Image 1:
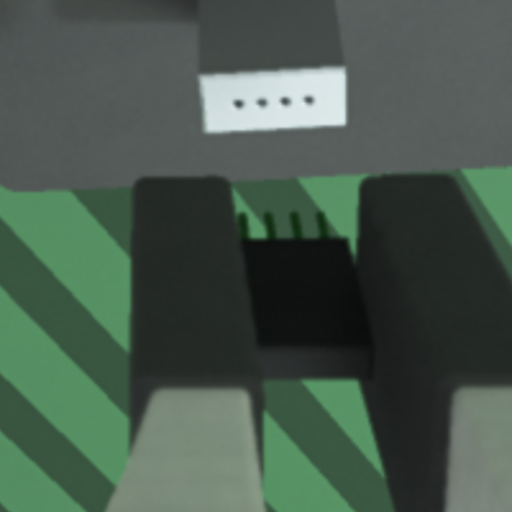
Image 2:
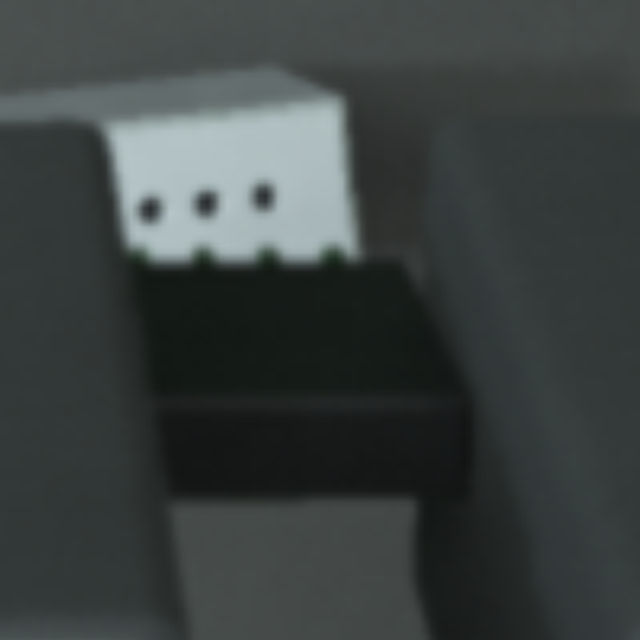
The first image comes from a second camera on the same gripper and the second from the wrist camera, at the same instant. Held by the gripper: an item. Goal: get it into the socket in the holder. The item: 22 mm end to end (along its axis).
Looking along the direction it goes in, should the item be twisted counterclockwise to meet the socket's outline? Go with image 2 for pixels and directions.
Yes.
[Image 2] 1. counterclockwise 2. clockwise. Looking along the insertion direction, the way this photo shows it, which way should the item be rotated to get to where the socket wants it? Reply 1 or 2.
1
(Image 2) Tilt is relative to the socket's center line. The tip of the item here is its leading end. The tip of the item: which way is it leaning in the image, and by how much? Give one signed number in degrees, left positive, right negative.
-2°
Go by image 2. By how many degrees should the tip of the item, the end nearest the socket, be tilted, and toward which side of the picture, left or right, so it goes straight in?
2° to the left
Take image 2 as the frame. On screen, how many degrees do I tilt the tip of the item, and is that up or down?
10°, down
